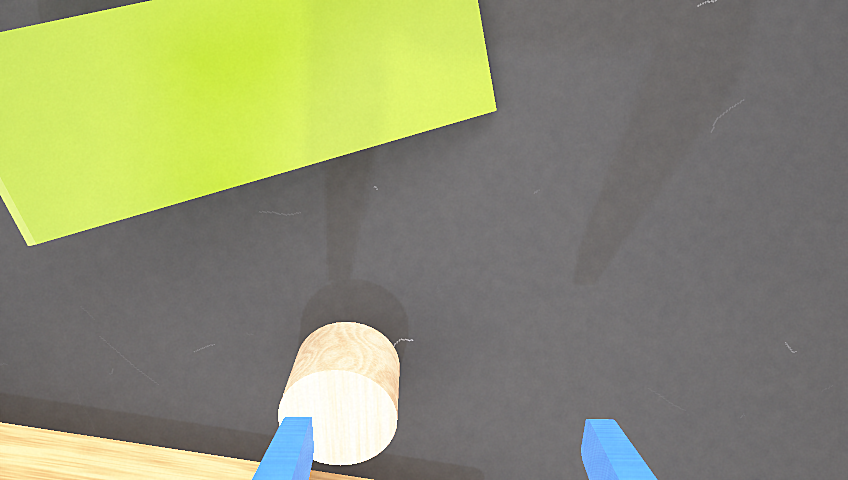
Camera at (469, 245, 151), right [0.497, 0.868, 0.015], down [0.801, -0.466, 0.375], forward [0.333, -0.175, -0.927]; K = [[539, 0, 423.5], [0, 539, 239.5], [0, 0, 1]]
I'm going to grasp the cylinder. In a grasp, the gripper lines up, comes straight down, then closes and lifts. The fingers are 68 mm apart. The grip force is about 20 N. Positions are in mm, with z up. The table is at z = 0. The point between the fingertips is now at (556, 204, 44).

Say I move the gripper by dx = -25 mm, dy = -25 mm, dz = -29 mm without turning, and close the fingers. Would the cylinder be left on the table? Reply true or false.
true

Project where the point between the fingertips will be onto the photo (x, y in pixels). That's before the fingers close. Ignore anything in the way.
(328, 338)

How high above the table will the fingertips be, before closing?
15 mm
